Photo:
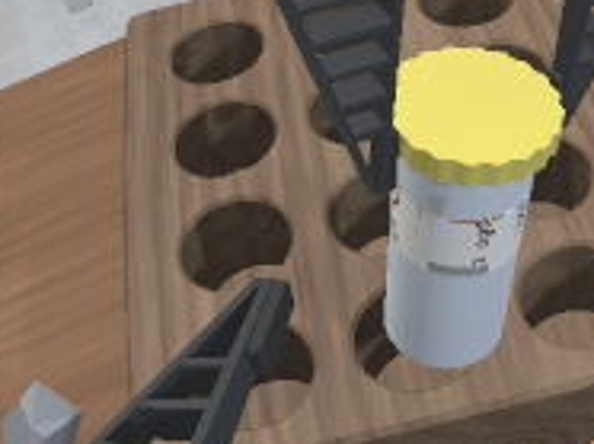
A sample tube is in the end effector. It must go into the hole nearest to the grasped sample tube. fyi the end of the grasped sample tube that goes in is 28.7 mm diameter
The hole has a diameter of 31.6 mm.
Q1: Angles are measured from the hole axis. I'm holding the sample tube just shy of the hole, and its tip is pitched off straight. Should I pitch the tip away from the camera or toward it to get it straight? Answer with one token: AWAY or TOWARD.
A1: AWAY

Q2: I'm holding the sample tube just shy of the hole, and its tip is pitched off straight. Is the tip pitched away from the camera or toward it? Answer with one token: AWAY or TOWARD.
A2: TOWARD

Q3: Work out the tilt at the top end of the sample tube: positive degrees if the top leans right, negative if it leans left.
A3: +10°

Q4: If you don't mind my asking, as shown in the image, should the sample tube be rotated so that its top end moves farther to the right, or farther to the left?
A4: Its top end should move 10° farther to the left.

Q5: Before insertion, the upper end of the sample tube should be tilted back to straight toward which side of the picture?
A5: Left

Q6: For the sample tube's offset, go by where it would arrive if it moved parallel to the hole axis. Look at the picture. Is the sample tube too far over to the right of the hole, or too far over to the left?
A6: right

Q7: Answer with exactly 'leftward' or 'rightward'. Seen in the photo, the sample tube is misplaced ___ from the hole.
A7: rightward

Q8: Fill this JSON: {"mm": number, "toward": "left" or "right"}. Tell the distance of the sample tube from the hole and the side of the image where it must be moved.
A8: {"mm": 6.8, "toward": "left"}
